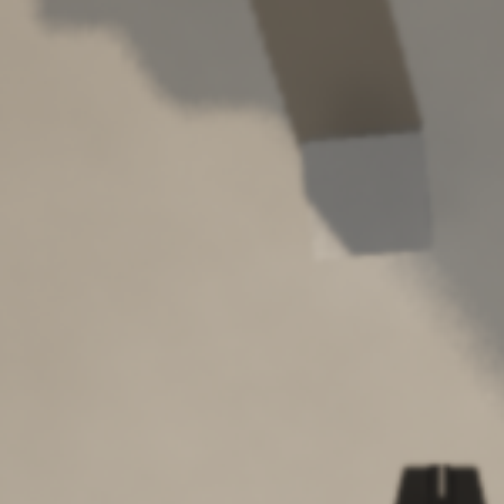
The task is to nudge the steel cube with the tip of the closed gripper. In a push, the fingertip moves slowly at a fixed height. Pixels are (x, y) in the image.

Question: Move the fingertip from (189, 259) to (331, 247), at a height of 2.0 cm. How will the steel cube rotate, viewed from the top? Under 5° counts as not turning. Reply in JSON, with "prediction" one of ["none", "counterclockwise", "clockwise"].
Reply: {"prediction": "counterclockwise"}
